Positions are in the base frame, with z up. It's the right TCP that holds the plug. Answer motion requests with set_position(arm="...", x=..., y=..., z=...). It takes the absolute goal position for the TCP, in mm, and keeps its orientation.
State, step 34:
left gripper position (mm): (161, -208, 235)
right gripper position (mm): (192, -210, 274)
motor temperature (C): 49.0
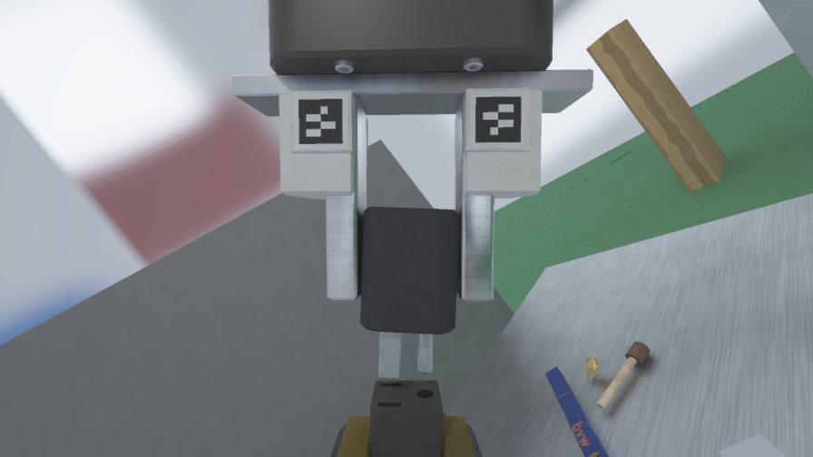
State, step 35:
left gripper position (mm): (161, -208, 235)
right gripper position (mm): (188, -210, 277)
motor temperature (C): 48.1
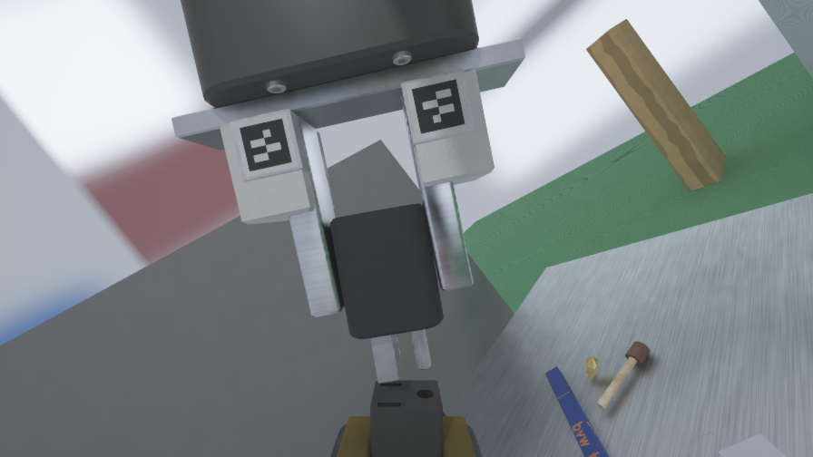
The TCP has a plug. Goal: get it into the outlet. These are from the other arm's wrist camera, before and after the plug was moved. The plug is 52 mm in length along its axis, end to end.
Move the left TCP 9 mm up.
set_position(arm="left", x=161, y=-208, z=244)

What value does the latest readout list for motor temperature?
48.1 C
